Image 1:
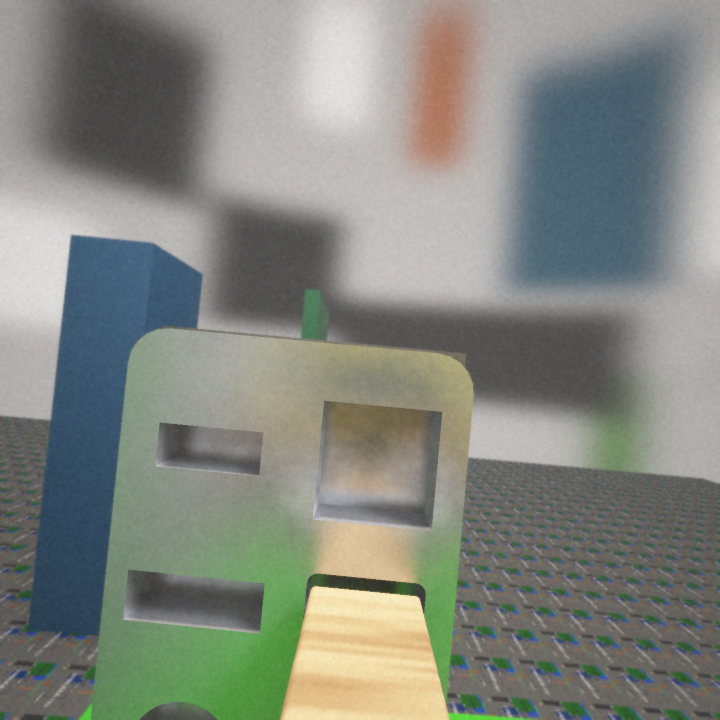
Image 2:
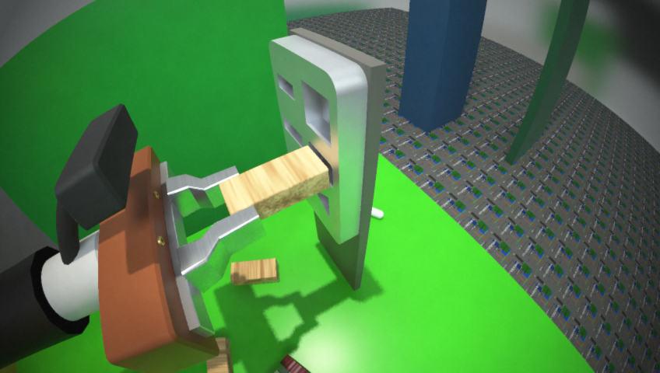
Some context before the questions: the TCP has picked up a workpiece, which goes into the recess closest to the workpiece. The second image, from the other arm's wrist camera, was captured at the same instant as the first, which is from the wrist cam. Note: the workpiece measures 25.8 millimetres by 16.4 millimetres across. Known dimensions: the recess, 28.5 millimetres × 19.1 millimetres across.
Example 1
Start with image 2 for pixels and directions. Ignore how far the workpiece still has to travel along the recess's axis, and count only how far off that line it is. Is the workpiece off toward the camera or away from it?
away
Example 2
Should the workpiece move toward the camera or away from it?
toward
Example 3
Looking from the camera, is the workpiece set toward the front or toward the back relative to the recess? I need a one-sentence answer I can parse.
It is set toward the back.
